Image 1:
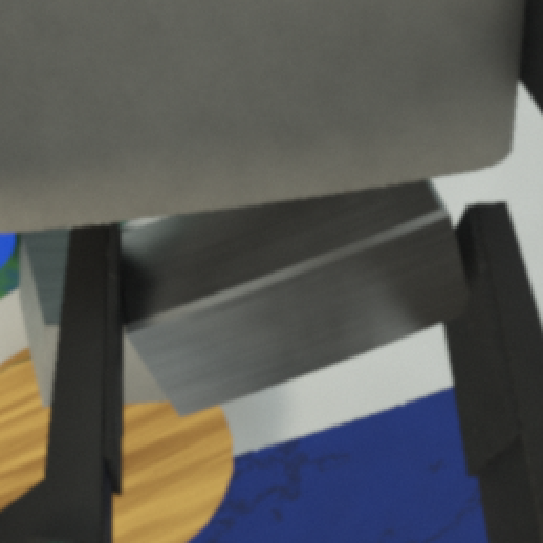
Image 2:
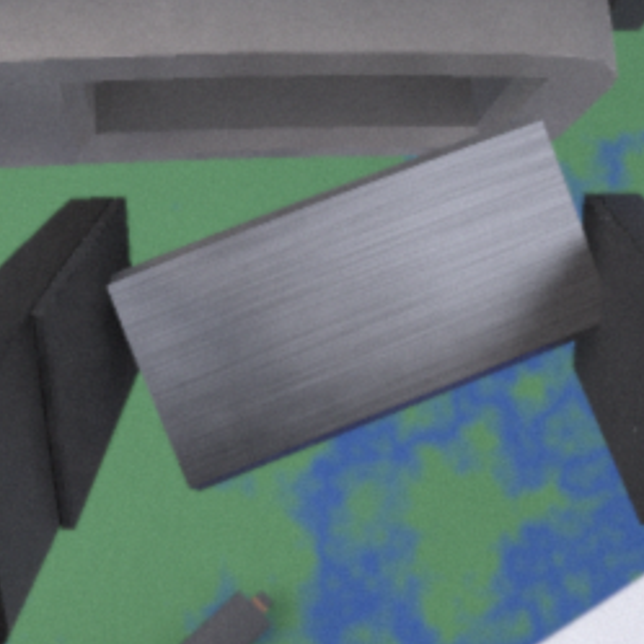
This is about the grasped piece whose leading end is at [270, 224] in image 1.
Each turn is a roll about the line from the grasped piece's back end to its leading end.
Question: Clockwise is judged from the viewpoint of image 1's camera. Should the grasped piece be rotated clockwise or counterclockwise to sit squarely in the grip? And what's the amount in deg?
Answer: 7 degrees clockwise
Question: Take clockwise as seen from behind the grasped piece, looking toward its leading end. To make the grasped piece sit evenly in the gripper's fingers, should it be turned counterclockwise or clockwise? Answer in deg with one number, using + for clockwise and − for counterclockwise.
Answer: -7
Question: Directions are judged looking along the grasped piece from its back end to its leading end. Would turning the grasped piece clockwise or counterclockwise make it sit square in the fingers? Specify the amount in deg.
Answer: 7 degrees counterclockwise
